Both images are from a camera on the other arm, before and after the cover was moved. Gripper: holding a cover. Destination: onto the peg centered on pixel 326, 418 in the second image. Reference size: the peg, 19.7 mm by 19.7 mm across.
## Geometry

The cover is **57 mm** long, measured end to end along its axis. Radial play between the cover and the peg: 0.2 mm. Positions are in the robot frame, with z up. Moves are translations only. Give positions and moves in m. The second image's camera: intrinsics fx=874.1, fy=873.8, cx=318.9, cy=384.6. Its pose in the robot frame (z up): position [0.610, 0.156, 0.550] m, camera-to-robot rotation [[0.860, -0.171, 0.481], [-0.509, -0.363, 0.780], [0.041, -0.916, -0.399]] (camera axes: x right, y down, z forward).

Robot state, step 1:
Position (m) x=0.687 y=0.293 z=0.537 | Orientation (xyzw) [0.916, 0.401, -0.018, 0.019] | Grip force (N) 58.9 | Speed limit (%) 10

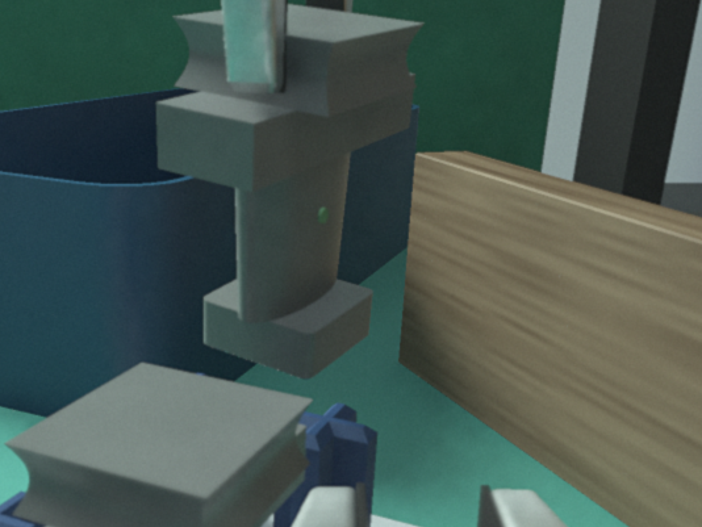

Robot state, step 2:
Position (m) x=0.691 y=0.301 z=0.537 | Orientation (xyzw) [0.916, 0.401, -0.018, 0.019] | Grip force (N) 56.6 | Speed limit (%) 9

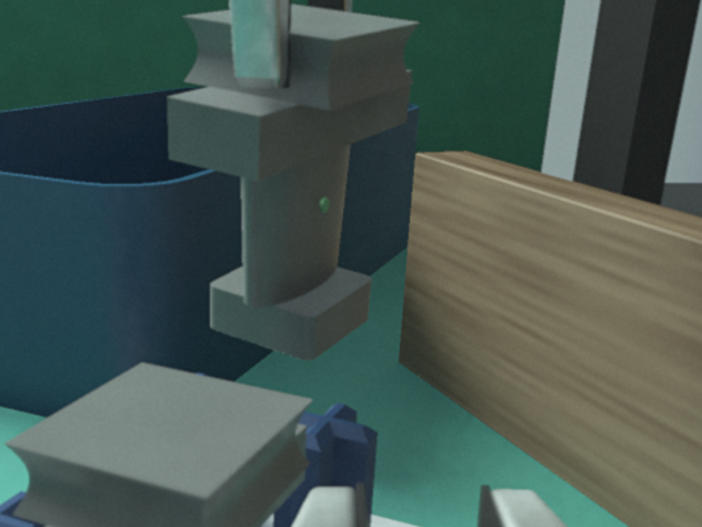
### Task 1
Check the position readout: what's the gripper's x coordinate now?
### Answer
0.691 m
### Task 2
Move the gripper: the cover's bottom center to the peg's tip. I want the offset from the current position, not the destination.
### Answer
x=0.002 y=-0.012 z=-0.016
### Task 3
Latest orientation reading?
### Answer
[0.916, 0.401, -0.018, 0.019]
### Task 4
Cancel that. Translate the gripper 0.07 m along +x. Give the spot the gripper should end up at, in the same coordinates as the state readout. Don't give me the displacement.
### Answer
x=0.761 y=0.301 z=0.537
